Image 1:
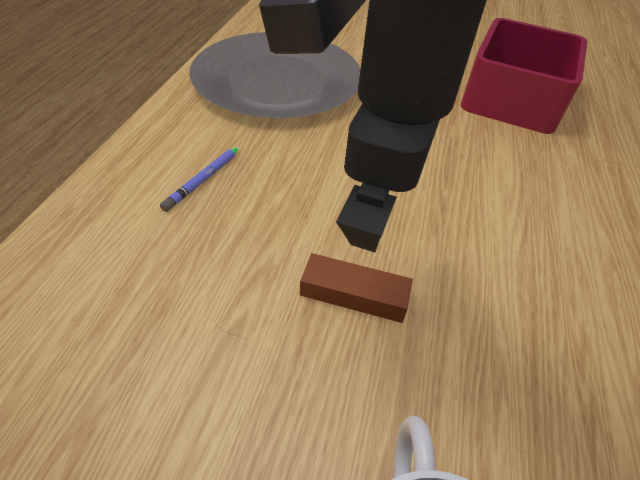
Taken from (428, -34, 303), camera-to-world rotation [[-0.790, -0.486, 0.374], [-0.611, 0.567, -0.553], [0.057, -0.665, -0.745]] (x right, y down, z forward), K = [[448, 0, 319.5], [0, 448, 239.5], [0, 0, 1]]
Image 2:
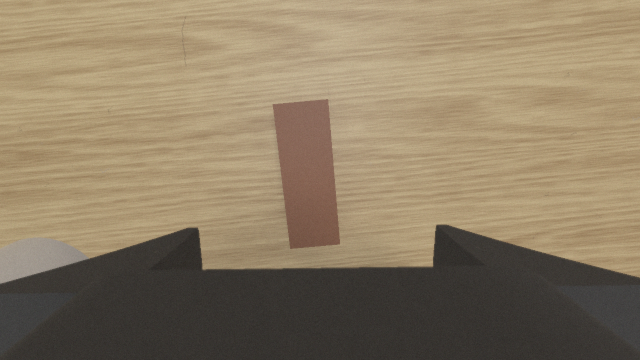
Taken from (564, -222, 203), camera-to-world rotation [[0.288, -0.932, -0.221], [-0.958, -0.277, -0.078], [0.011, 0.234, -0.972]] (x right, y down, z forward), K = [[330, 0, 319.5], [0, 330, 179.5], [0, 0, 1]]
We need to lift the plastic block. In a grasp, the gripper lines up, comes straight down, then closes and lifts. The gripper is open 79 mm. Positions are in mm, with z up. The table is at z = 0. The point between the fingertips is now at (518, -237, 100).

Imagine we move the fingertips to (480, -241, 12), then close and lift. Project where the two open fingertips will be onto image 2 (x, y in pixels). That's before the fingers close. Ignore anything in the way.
(242, 242) and (369, 241)

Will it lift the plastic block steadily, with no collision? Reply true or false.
true

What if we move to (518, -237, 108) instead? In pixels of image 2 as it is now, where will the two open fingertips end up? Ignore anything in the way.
(192, 259) and (442, 256)
